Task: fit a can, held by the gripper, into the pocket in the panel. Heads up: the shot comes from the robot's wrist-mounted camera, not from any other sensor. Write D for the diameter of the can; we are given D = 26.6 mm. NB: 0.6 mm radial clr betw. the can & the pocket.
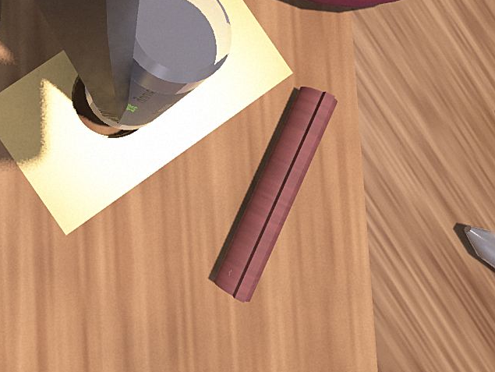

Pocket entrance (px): (113, 96)
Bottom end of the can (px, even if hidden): (124, 90)
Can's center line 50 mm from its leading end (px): (175, 29)
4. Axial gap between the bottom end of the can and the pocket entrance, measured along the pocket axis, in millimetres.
Unclear when looking along the axis: roughly 0 to 18 mm. A look from the side would settle it.
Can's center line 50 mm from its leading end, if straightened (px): (139, 80)
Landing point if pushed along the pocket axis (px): (123, 91)
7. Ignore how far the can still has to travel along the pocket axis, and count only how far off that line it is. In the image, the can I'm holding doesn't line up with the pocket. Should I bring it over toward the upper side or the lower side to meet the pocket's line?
lower
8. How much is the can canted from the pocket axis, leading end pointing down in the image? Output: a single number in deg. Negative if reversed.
14
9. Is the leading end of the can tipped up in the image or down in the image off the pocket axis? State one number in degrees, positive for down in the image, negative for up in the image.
14
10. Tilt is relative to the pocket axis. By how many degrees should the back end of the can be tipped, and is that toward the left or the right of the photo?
10°, toward the left.
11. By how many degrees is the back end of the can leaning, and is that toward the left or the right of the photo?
10°, toward the right.
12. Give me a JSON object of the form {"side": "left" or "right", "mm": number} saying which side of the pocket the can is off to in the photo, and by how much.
{"side": "right", "mm": 3.5}
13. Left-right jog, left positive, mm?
3.5 mm
